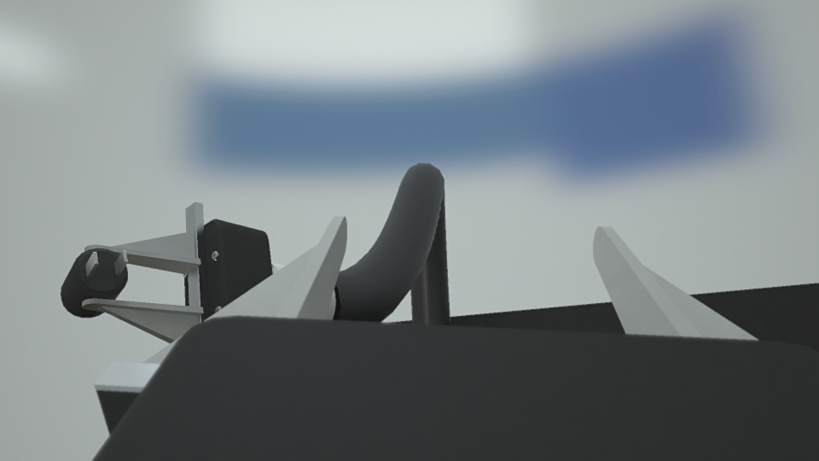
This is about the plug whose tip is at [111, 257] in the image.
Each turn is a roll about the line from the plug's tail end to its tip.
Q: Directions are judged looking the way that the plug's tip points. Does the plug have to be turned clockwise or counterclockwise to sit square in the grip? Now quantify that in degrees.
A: 8.1° counterclockwise
